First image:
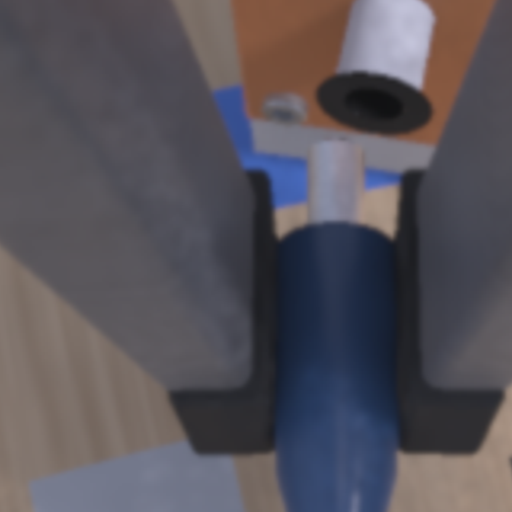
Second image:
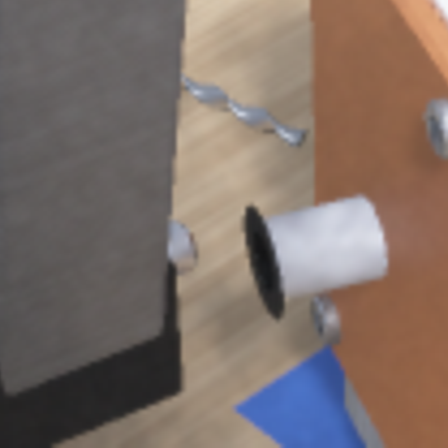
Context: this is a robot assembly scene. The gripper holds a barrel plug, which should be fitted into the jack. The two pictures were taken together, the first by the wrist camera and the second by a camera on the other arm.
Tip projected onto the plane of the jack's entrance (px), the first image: (348, 87)
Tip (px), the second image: (189, 242)
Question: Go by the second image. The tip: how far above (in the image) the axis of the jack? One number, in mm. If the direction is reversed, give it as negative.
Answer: 3.6
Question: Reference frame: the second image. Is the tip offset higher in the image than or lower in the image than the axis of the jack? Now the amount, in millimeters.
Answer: Higher, 3.6 mm
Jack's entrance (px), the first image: (374, 104)
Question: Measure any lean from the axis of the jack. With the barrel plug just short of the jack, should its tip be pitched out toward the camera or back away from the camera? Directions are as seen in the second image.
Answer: Out toward the camera
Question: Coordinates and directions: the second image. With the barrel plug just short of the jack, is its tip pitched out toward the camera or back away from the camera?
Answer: Back away from the camera
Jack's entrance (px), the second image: (263, 262)
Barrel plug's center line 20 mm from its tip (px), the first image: (336, 334)
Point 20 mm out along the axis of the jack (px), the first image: (339, 275)
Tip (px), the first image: (335, 146)
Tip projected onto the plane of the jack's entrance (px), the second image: (254, 227)
